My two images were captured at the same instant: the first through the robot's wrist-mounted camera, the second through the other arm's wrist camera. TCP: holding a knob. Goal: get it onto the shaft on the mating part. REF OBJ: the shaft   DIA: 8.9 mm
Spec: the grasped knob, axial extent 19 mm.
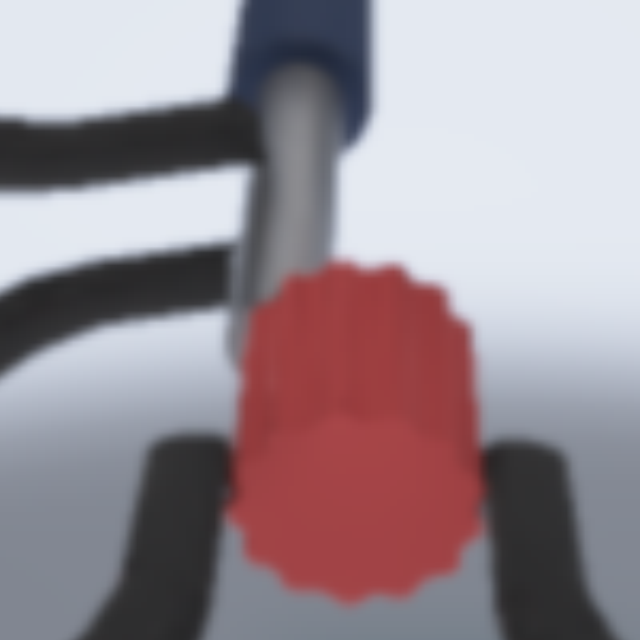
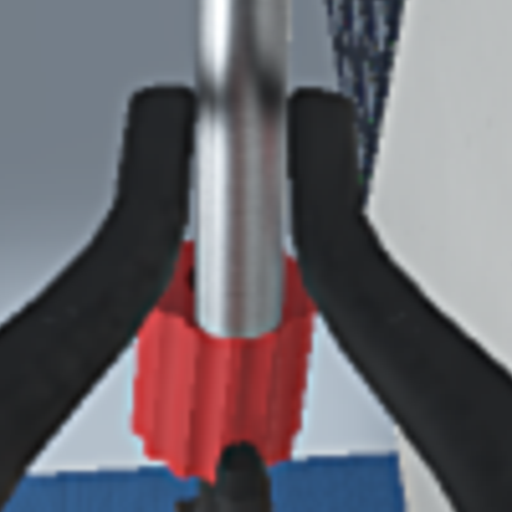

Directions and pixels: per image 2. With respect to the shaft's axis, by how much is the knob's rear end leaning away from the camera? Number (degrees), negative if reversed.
0
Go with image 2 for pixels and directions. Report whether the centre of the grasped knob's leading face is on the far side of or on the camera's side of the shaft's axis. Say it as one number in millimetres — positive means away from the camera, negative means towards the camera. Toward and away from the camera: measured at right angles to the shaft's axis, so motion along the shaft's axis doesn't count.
6
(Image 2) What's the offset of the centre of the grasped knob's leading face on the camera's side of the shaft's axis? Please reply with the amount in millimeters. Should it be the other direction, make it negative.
-6
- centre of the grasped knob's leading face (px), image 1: (359, 352)
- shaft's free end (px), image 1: (278, 344)
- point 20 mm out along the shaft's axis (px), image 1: (265, 497)
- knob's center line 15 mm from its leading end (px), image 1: (357, 476)
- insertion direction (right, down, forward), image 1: [-0.01, -0.54, 0.84]
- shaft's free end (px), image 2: (238, 312)
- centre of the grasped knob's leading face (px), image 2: (230, 281)
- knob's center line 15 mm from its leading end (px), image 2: (218, 395)
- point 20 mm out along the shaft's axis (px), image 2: (236, 465)
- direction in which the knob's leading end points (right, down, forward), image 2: [0.10, -0.91, -0.41]
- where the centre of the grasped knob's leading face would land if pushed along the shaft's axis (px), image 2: (230, 274)
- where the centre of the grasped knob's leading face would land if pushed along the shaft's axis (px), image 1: (359, 346)
